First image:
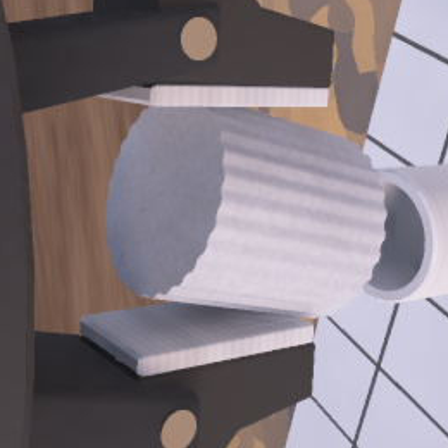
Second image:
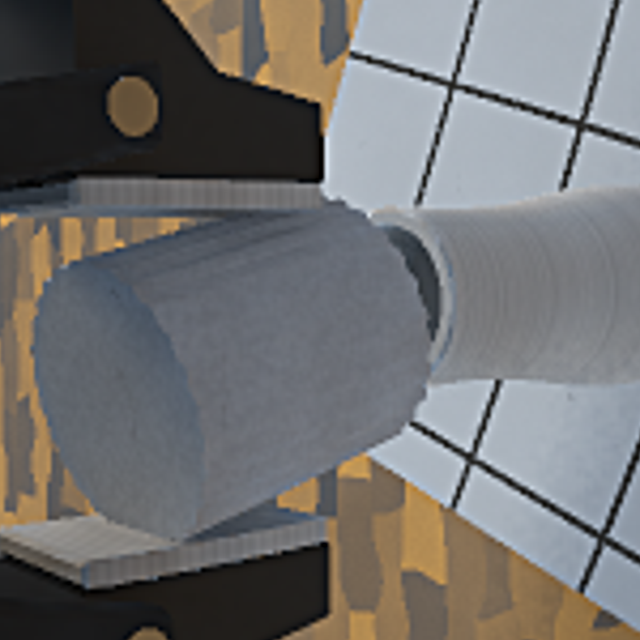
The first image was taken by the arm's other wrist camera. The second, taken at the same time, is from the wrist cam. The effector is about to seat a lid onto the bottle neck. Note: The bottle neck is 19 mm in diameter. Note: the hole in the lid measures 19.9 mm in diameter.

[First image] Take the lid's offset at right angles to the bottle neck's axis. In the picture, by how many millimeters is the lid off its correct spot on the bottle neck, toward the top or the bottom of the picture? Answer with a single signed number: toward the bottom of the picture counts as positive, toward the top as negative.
-2.5 mm
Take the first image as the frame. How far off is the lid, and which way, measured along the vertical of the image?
2.5 mm toward the top
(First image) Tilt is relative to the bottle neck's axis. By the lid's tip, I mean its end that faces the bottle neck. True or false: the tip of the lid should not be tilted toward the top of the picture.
False
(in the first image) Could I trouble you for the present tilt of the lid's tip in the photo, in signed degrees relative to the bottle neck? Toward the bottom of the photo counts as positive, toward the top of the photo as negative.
+13°
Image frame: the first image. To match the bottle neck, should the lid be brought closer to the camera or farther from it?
Closer
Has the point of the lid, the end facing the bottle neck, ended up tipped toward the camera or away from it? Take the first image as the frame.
Away from it
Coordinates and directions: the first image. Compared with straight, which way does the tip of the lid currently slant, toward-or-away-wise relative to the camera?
Away from the camera
